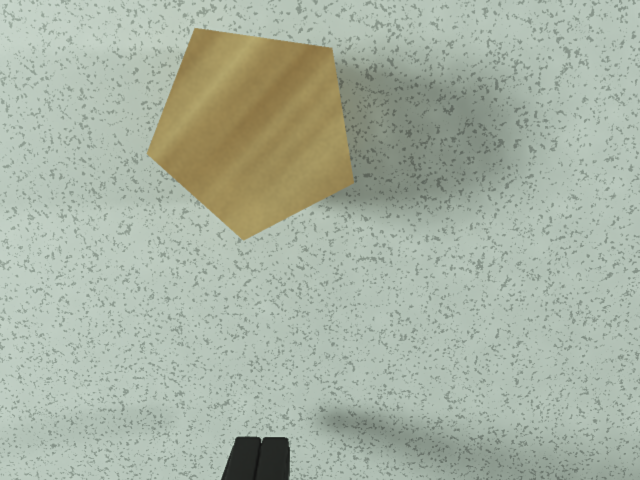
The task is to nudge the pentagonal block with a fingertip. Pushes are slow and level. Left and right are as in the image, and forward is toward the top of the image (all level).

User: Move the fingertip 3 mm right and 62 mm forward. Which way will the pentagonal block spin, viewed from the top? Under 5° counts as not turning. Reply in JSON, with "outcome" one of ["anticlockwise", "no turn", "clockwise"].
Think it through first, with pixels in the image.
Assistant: The push goes from (262, 447) to (267, 191).
In the image, it goes mostly up.
The center of mass is at (268, 127).
The push's line passes through the center of mass.
Pushing up, through the center of mass, slides it with almost no turn.
Answer: {"outcome": "no turn"}
